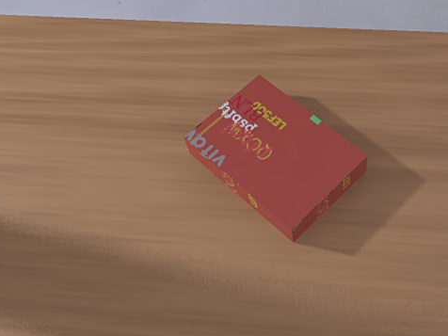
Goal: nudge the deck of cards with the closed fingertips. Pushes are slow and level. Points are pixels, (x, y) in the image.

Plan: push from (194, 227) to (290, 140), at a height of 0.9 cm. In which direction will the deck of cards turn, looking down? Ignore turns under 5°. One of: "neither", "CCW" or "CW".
neither
